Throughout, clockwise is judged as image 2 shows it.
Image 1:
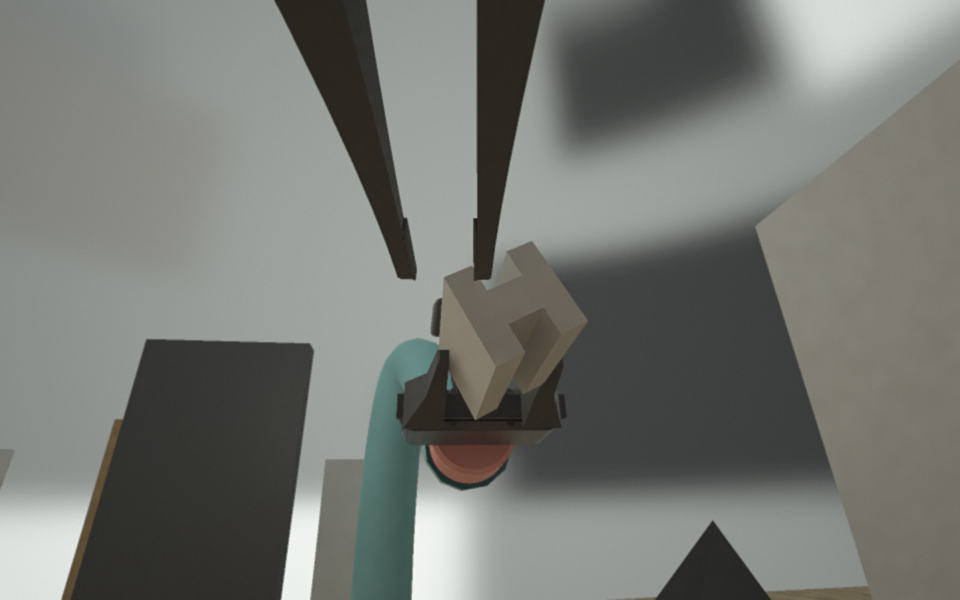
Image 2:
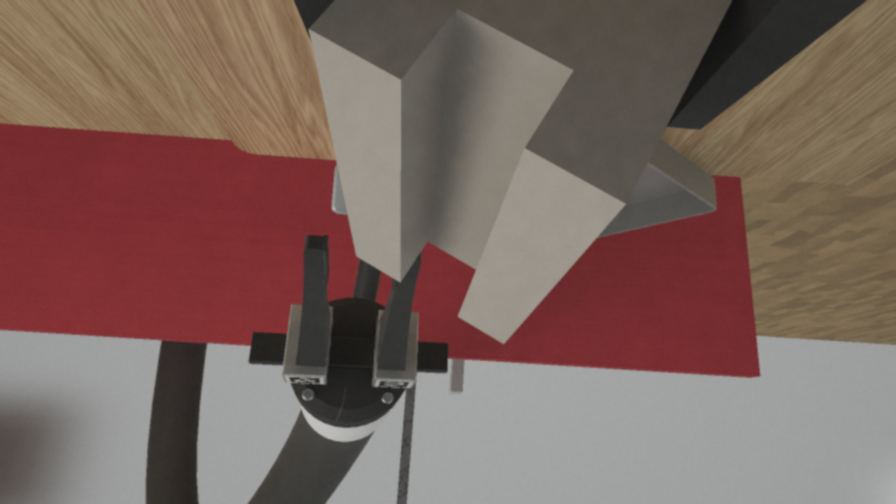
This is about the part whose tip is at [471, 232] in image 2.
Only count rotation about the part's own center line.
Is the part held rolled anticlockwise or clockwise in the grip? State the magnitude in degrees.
clockwise, 27°

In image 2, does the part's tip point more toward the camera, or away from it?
away
